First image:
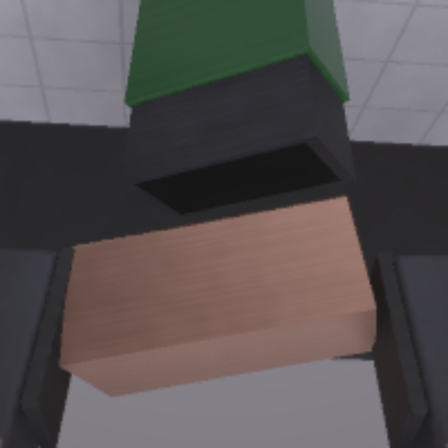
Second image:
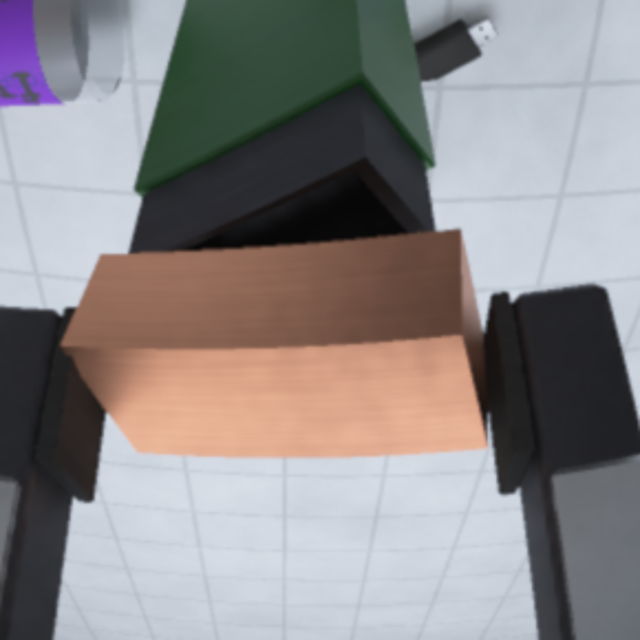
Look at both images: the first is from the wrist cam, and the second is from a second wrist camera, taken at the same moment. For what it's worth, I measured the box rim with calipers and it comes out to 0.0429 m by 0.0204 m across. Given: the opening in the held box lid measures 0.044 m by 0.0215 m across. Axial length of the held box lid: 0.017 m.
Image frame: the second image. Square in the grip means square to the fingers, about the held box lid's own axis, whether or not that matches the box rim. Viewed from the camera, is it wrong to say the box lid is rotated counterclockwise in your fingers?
No

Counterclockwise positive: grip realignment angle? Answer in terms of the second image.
-10°

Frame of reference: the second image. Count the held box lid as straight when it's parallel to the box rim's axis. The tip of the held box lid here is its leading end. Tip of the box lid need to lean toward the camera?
No

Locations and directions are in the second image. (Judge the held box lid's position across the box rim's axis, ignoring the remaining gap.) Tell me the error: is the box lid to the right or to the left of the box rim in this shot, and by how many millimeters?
To the right, 3 millimeters

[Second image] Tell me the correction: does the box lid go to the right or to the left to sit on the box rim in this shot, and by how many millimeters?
To the left, 3 millimeters

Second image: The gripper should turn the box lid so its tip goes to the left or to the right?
So the tip goes to the left.

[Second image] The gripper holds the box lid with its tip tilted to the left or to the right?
The tip is tilted to the right.

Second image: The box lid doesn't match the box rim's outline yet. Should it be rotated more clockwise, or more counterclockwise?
It should be rotated more counterclockwise.

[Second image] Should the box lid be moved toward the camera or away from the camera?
away from the camera

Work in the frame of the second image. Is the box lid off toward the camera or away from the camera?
toward the camera

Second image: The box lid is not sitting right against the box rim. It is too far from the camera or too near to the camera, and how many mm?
Too near to the camera, by 2 mm.
